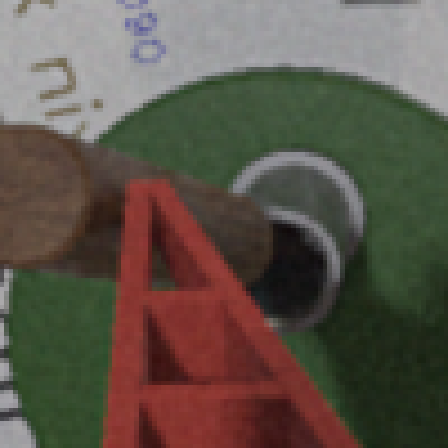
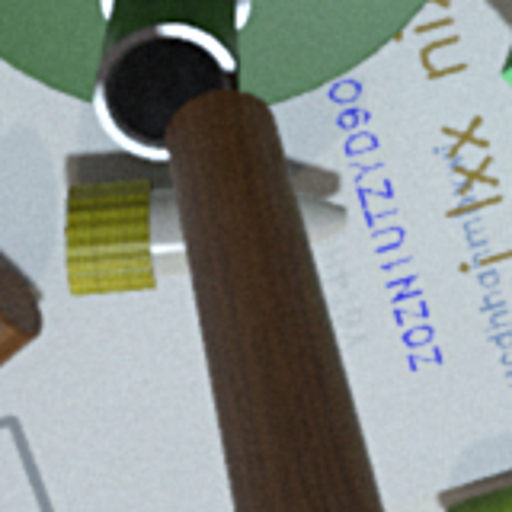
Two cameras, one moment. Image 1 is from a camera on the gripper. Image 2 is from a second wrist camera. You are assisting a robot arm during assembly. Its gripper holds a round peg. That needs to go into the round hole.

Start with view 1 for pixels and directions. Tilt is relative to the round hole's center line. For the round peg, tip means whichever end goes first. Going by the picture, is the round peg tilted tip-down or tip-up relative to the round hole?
tip-down
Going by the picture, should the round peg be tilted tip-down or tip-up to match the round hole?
tip-up
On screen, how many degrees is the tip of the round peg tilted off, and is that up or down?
15°, down
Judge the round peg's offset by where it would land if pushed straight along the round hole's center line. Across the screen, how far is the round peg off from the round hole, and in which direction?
6.9 mm to the left
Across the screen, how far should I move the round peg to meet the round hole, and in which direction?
6.9 mm to the right
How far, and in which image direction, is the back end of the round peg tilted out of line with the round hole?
8° to the left
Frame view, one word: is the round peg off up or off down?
up
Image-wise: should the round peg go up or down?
Down
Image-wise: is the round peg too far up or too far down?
Too far up
